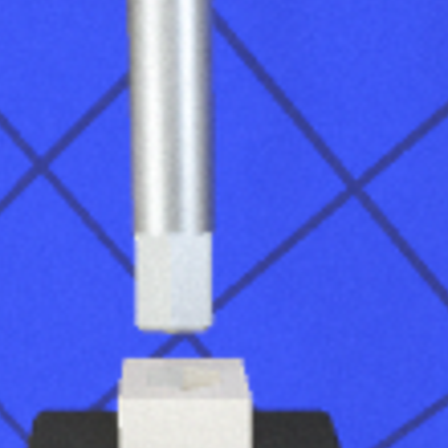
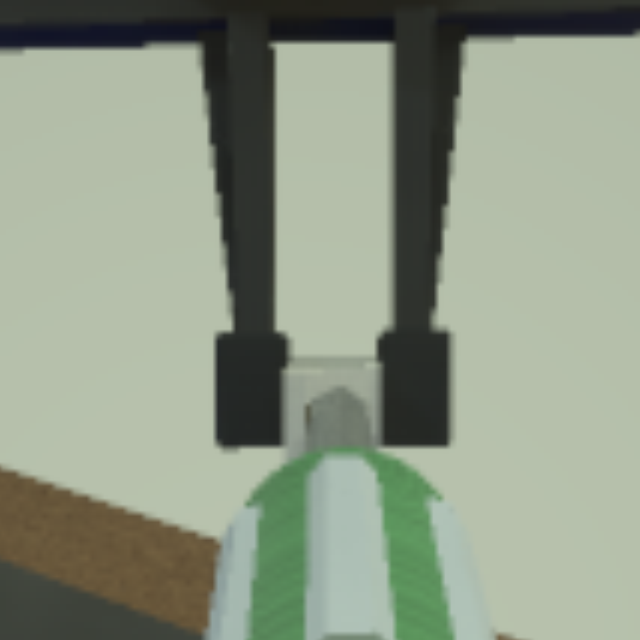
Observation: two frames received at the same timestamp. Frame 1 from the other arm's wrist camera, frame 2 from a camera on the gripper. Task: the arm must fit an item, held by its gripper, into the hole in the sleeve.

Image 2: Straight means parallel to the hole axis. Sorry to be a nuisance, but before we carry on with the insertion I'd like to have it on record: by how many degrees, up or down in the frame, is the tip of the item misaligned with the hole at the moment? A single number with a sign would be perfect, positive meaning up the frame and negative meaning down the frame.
+10°
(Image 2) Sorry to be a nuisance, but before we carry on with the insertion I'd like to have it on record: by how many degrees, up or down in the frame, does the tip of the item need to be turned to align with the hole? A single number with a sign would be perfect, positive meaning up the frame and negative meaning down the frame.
-10°
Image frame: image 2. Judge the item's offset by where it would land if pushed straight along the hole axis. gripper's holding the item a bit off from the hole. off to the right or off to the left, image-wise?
to the right
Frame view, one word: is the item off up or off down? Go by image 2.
up
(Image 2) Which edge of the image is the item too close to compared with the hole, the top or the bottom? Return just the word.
top
